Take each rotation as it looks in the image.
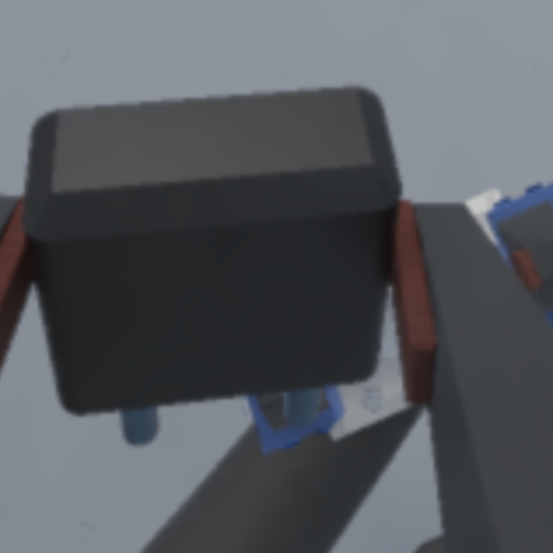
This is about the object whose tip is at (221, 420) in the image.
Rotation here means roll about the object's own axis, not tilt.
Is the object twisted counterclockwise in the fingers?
yes

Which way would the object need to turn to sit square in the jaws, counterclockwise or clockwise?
clockwise
